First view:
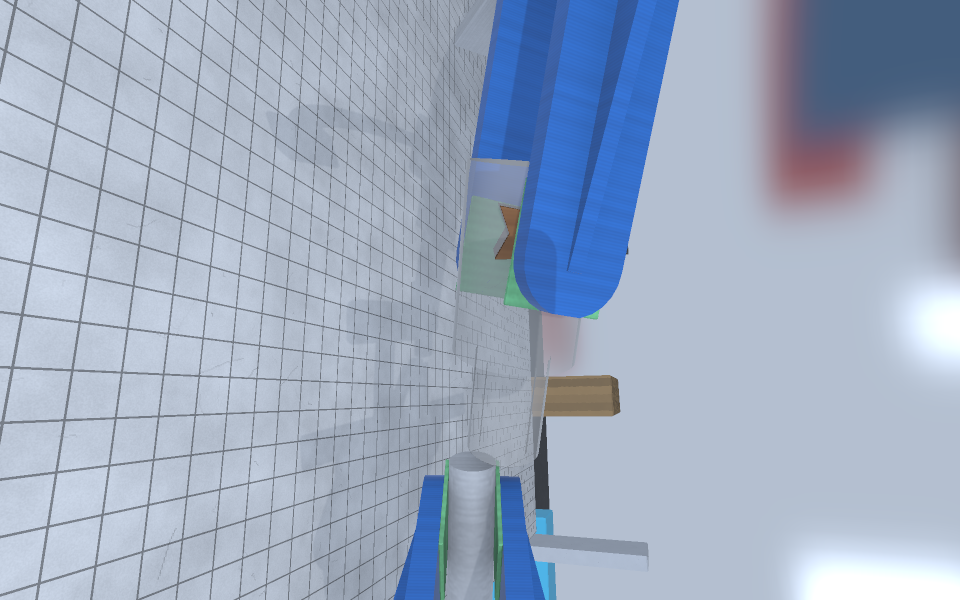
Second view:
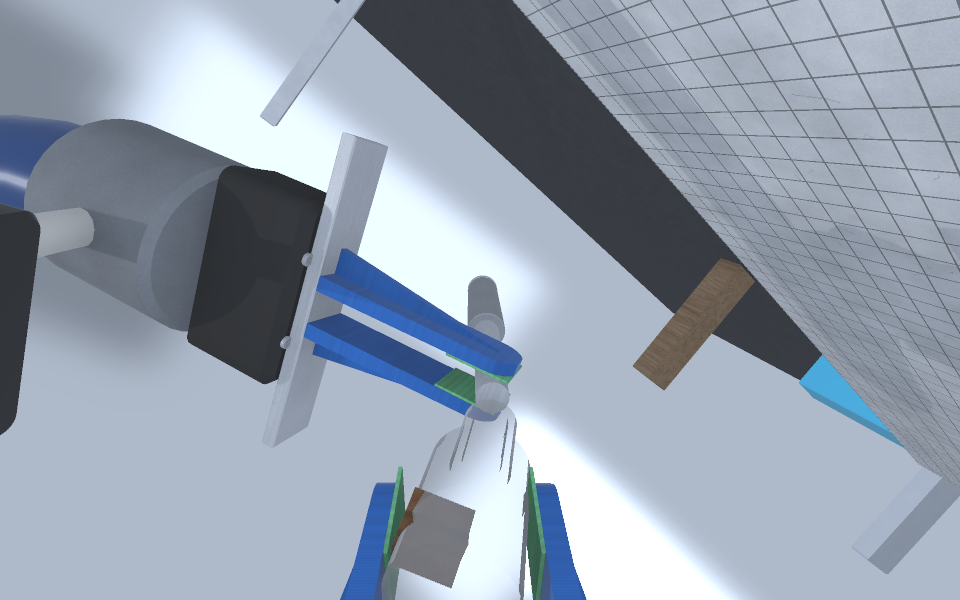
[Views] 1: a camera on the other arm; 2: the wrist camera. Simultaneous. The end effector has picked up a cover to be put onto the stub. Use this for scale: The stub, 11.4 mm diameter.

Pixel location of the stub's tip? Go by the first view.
x=472, y=460

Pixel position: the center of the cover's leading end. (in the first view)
x=502, y=447

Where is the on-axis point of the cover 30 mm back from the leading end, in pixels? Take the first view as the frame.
x=515, y=331

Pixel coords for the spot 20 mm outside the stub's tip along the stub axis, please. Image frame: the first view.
x=474, y=380

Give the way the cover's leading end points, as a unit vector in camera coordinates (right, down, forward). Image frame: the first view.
[-0.09, 0.97, 0.24]

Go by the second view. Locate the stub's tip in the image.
x=492, y=398

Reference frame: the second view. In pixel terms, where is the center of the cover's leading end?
x=490, y=422

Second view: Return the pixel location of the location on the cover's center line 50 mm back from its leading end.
x=465, y=536

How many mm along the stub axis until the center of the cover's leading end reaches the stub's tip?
2.8 mm

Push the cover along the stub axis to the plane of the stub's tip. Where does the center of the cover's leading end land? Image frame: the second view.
x=490, y=418

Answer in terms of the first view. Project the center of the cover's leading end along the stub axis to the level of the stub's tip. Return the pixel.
x=502, y=458

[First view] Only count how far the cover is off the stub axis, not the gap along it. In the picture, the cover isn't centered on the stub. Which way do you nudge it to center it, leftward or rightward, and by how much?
Leftward, 7.3 mm

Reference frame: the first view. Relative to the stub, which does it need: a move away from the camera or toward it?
toward

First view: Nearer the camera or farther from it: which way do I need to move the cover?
Nearer the camera.

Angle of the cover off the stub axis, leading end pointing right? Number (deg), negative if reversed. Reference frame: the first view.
-4

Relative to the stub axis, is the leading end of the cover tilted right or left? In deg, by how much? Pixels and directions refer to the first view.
left, 4 degrees

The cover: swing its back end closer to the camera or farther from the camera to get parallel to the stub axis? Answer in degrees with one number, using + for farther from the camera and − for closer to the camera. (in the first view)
8

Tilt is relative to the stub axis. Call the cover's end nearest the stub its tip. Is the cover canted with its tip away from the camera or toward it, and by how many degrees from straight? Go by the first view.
Tip away from the camera, 8°
